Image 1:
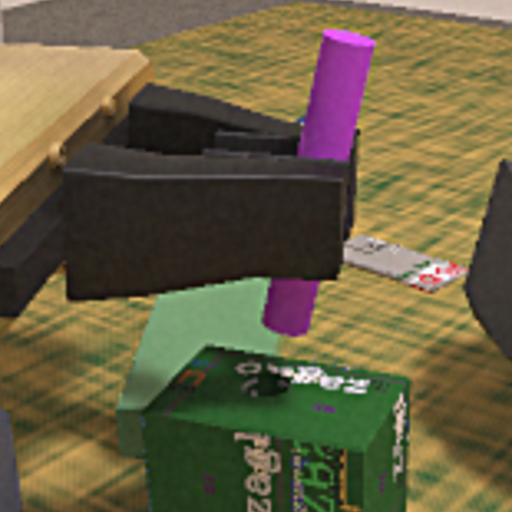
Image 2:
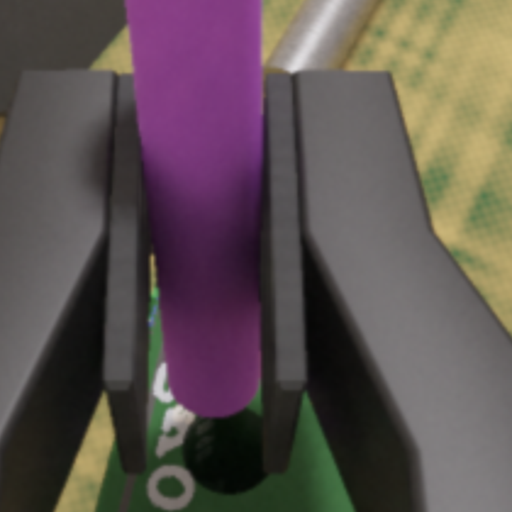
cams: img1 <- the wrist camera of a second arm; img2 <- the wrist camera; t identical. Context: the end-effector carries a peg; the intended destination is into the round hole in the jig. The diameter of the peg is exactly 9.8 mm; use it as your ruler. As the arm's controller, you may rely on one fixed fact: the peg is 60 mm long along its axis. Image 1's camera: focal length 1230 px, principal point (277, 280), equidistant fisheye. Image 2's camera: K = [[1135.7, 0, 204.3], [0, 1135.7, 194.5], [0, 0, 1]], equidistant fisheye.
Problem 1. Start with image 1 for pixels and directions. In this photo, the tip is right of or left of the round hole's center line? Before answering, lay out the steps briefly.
Tip at (285, 324), round hole at (265, 384)
Gap along the axis ≈ 12.9 mm
Pushed straight in, it lands at (286, 381)
Its miss has a component of 21.5 px right
Scale that way ≈ 4.83 px/mm
Offset = 21.5 / 4.83 = 4.5 mm
So: right
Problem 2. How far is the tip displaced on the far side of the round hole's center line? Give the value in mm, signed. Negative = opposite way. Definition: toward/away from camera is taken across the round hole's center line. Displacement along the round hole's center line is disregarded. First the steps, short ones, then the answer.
Image 1: tip at (285, 324), round hole at (265, 384)
Image 2: tip at (213, 377), round hole at (229, 449)
Let g be the gap along the axis, d the offset away from image 1's camera, and s the offset to the right in image 1
s ≈ 4.5 mm
In image 1 it looks 11.9 mm out along the axis: 0.88 g + 0.48 d = 11.9
In image 2 it looks -2.2 mm across the axis (right is positive): -0.97 d - 0.25 s = -2.2
Solving: g = 12.9 mm, d = 1.1 mm
So: 1.1
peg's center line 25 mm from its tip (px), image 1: (310, 211)
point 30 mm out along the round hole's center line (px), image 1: (260, 249)
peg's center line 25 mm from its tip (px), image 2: (205, 225)
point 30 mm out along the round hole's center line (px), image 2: (235, 357)
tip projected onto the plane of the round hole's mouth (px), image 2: (212, 414)
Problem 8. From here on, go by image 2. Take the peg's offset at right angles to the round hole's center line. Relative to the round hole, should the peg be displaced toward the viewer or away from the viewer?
Toward the viewer
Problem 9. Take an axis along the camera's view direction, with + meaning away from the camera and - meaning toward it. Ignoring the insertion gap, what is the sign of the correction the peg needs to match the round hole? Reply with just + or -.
-
